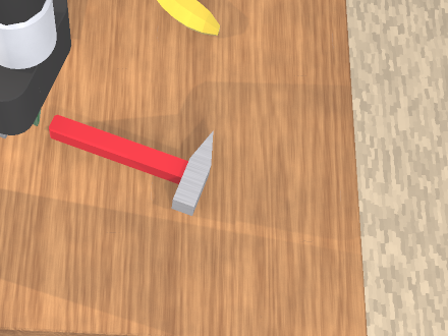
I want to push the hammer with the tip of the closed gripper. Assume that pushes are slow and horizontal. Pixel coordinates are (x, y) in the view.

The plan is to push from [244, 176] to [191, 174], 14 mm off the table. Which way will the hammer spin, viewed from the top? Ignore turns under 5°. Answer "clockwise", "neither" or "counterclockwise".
neither
